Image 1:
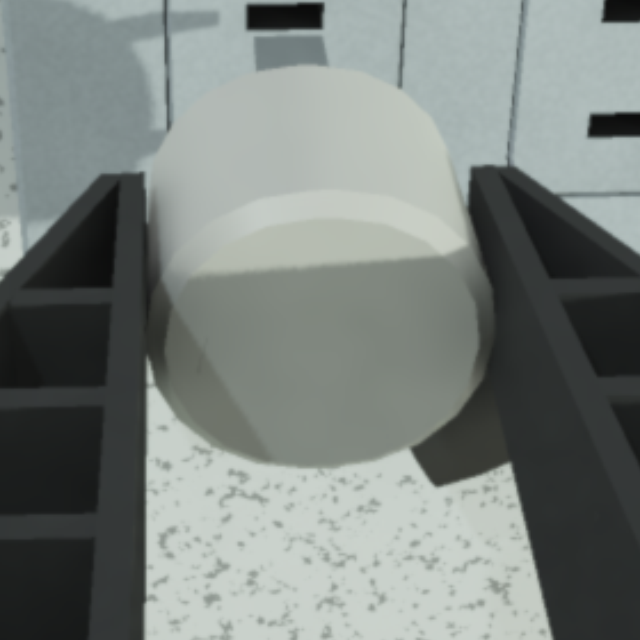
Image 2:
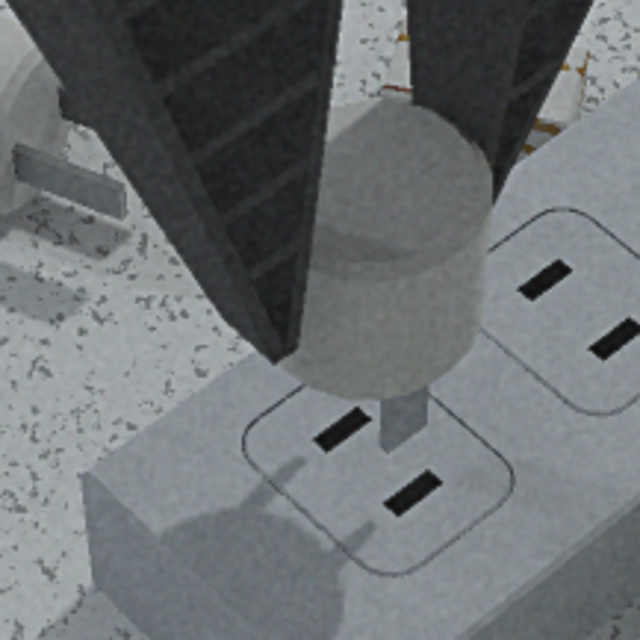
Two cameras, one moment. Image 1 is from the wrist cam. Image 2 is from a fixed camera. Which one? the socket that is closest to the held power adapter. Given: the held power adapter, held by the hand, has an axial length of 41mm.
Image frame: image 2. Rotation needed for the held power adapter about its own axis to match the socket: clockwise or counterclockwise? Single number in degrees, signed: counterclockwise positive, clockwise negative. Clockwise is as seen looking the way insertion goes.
0
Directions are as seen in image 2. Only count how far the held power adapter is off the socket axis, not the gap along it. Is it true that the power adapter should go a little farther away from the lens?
No
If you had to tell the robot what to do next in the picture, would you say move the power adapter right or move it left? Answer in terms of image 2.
I'd say move it right.
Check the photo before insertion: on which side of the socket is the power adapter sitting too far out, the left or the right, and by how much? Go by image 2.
The left, 1.5 mm
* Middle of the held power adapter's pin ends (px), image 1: (286, 103)
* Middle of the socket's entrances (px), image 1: (284, 75)
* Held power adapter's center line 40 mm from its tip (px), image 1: (320, 341)
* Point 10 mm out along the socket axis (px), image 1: (290, 120)
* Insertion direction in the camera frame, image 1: [-0.01, -0.54, 0.84]
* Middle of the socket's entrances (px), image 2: (377, 461)
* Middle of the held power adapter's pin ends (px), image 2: (366, 405)
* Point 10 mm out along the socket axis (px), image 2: (379, 412)
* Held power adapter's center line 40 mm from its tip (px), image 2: (373, 184)
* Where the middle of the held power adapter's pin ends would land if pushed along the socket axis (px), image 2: (365, 453)
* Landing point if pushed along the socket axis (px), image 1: (280, 59)
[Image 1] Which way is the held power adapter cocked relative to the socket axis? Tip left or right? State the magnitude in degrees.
0°
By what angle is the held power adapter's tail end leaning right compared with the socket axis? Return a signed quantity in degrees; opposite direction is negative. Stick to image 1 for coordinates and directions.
0
